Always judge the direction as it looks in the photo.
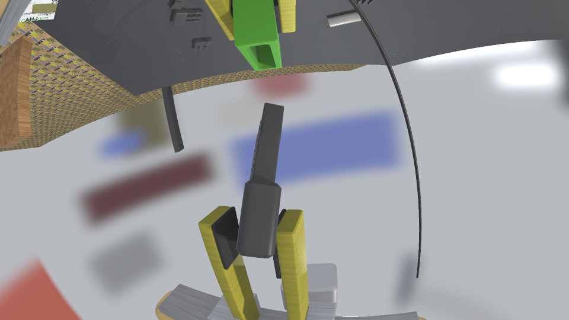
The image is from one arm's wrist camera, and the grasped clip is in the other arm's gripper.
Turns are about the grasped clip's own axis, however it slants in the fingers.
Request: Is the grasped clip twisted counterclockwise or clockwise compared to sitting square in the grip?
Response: clockwise
